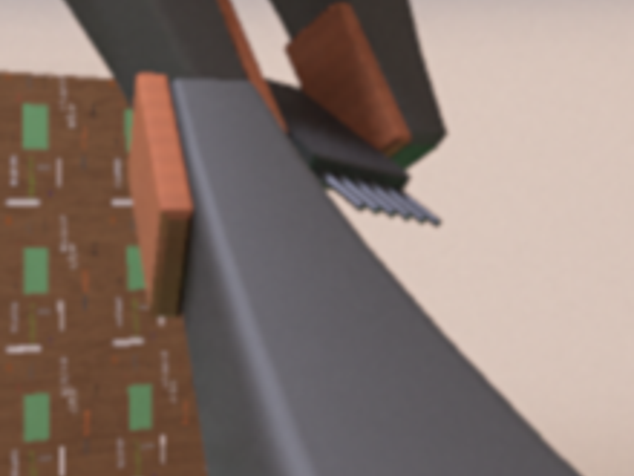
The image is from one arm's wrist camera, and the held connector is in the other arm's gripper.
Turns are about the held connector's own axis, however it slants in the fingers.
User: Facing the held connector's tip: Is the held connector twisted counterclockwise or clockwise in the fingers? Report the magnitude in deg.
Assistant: 9 degrees clockwise
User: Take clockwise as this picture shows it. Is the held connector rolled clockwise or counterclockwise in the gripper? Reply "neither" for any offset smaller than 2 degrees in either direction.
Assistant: Clockwise
